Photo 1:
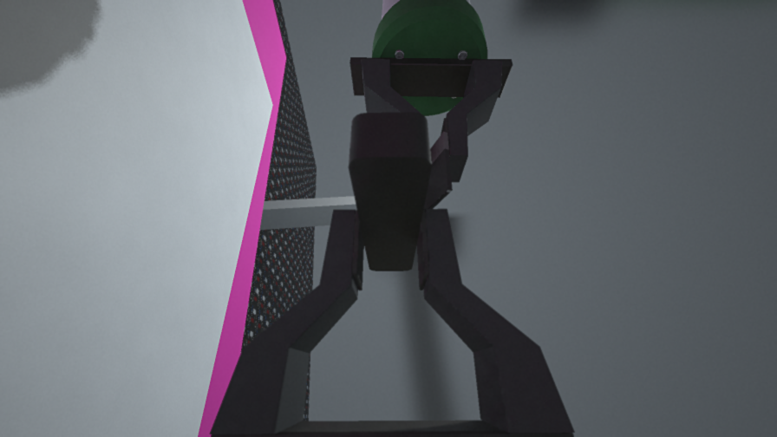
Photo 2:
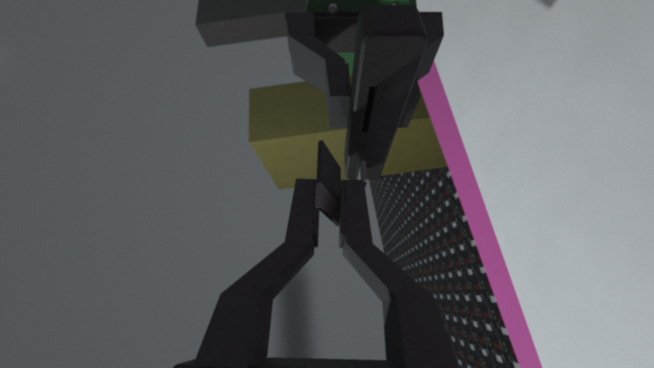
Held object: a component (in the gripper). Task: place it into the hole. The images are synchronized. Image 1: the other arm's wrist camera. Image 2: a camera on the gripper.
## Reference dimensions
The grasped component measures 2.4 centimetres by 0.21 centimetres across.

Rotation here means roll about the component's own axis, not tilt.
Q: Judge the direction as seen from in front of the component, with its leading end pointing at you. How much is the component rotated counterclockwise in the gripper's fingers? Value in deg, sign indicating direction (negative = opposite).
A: -22

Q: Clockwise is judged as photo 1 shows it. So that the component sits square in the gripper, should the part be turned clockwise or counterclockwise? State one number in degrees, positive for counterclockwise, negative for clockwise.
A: +22
